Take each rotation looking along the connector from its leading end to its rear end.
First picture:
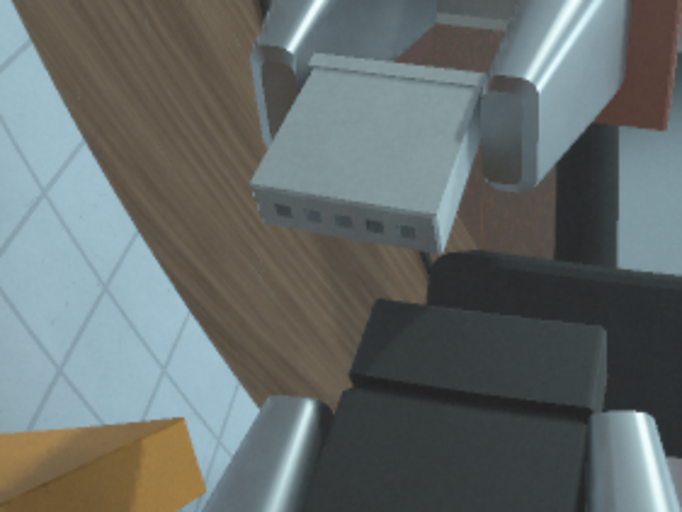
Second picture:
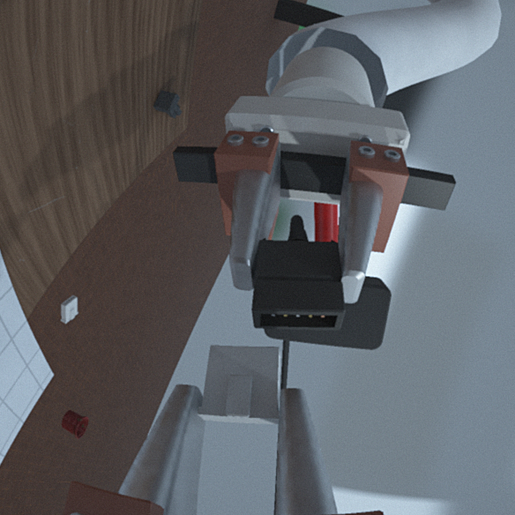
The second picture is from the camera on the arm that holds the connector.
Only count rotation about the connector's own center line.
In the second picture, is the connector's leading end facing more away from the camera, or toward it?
Away
